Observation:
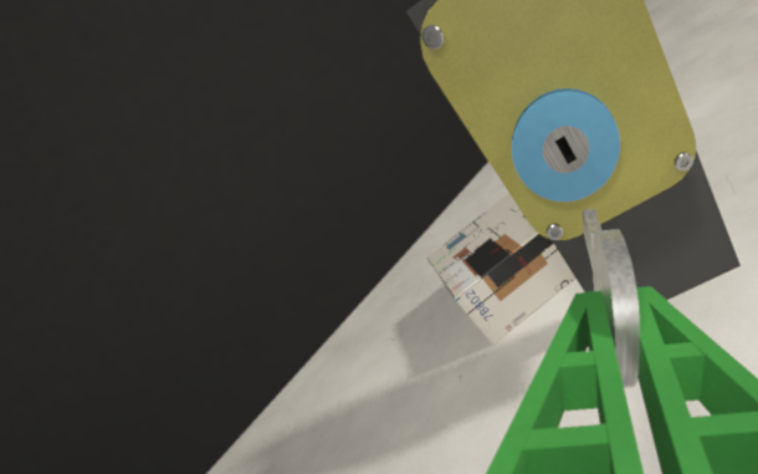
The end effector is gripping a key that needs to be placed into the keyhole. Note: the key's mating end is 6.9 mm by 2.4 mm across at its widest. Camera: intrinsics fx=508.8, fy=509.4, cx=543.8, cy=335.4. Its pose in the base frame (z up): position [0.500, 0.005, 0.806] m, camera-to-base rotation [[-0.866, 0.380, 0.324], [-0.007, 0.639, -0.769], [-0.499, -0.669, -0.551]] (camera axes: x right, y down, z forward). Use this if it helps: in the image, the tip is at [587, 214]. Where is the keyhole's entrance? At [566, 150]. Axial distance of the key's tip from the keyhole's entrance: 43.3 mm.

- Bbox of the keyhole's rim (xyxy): [554, 135, 577, 164]
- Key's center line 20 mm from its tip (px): [602, 266]
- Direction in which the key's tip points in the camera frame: [-0.06, -0.65, 0.76]
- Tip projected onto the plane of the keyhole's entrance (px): [570, 146]

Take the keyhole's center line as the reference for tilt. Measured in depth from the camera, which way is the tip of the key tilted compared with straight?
Toward the camera

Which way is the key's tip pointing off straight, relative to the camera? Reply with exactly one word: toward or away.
toward

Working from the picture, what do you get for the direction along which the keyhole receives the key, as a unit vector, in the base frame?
[0.06, -1.00, 0.00]

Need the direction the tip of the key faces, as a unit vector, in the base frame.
[0.05, -1.00, 0.04]

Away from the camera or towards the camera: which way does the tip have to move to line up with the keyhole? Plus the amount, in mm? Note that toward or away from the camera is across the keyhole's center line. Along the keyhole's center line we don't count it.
1 mm away

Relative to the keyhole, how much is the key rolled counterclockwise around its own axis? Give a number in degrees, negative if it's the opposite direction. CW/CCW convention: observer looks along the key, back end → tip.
-25.1

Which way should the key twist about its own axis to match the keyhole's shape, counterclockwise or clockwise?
Counterclockwise

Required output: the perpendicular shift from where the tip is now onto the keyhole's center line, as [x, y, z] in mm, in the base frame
[1.6, 0.1, -0.1]
